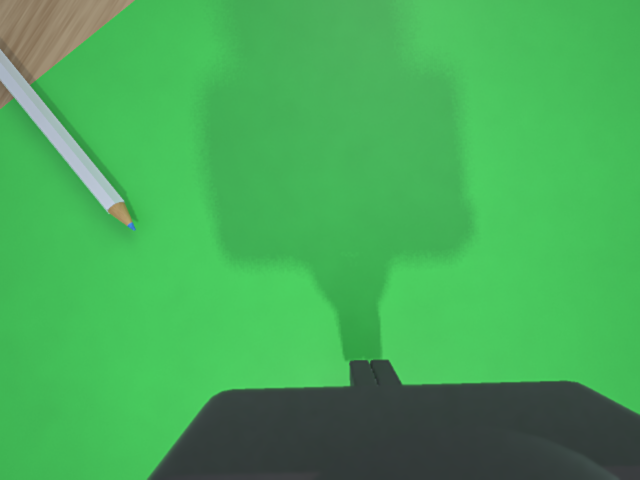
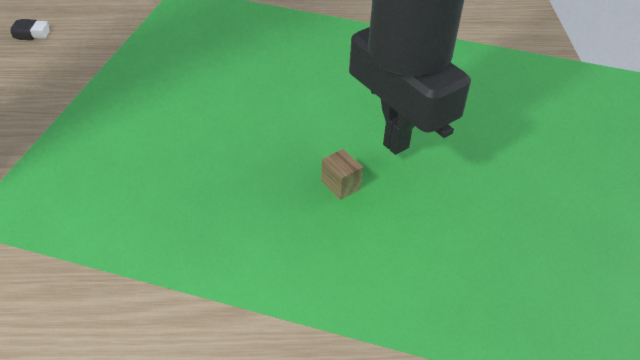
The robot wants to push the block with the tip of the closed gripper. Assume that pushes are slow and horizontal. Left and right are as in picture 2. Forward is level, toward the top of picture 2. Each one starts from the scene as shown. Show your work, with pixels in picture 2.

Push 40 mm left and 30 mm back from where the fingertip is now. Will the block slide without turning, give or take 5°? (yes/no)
Center of mass: (341, 174)
Path: (396, 146) to (349, 170)
The line of the push goes through the center of mass.
That leaves almost no lever to turn it.
Answer: yes

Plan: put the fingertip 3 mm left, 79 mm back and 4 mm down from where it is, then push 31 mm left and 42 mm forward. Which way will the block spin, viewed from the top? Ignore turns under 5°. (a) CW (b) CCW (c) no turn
Center of mass: (341, 174)
Path: (399, 220) to (356, 179)
Looking along the push, its line passes 8 mm right of the center of mass.
Pushing on the right turns it counterclockwise.
Answer: b

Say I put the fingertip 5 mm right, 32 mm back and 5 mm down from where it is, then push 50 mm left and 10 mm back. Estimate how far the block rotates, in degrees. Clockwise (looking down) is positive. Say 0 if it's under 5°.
Center of mass: (341, 174)
Path: (404, 177) to (342, 185)
Looking along the push, its line passes 7 mm left of the center of mass.
Pushing on the left turns it clockwise.
Answer: 34

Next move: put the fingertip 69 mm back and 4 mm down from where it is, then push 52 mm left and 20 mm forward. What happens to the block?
Center of mass: (341, 174)
Path: (402, 210) to (334, 190)
Looking along the push, its line passes 16 mm left of the center of mass.
Pushing on the left turns it clockwise.
Answer: It slides, and turns clockwise by about 30° (seen from above).

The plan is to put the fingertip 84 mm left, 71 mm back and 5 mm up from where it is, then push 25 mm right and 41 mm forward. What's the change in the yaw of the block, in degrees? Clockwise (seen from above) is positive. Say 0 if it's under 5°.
Center of mass: (341, 174)
Path: (293, 202) to (326, 165)
Looking along the push, its line passes 13 mm left of the center of mass.
Pushing on the left turns it clockwise.
Answer: 17
